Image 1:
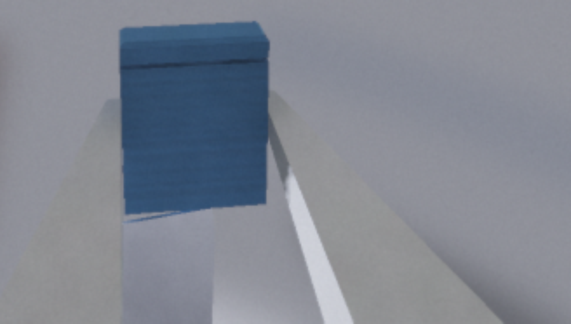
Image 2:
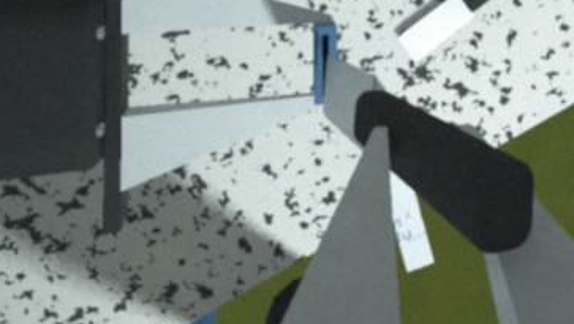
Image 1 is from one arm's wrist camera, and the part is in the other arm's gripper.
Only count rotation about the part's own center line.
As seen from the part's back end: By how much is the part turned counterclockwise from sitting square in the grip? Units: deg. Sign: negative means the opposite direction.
-6

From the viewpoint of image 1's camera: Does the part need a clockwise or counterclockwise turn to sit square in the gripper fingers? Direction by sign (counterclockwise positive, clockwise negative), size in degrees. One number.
-6

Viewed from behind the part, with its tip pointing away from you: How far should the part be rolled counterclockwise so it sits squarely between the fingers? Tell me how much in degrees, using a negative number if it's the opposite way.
6

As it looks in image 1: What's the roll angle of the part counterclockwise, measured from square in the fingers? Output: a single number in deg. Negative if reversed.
6
